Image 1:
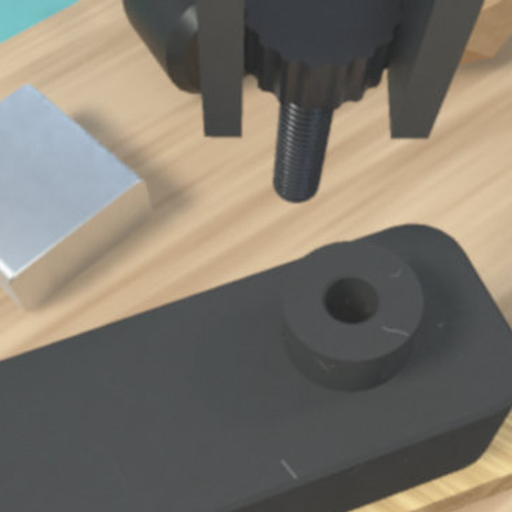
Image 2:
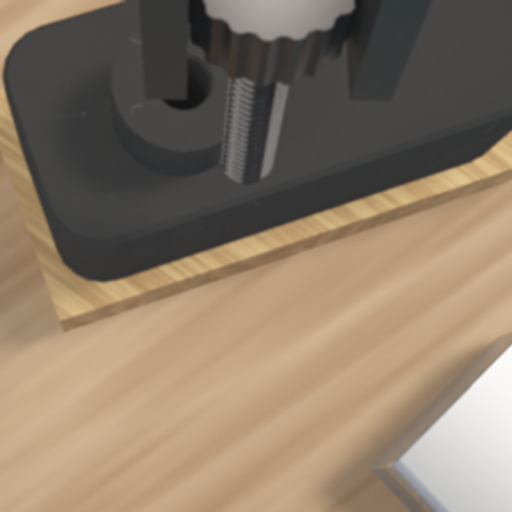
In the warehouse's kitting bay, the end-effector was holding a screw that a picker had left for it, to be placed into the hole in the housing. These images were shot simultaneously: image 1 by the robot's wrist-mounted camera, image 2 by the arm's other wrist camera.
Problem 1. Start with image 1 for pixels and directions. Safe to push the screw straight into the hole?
No. Swing the screw's upper end 5° left and 9° to the far side, pivoting on its leading end. Shift the screw 8 mm right and 12 mm to the near side. Then slide it straight in.
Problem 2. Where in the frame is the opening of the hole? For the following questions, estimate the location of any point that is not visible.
(352, 298)
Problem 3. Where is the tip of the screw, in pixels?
(295, 183)
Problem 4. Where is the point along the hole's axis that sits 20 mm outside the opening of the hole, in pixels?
(364, 196)
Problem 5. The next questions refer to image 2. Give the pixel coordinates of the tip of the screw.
(246, 162)
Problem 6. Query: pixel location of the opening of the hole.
(183, 82)
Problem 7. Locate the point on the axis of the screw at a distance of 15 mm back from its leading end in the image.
(258, 83)
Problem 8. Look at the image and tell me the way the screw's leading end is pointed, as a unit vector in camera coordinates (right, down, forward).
[0.00, 0.29, 0.96]
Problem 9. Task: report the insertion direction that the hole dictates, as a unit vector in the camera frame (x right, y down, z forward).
[-0.07, 0.13, 0.99]
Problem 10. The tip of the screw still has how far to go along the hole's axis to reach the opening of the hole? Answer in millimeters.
7 mm
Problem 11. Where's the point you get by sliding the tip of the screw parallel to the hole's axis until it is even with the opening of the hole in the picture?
(237, 183)
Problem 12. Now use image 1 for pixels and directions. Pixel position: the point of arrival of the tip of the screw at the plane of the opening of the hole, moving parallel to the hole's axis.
(295, 218)
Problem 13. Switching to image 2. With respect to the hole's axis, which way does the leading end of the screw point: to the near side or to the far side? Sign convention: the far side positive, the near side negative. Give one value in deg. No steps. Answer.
-8
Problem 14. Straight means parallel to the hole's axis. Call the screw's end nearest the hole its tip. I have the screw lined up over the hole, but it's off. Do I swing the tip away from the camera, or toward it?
Away from the camera.
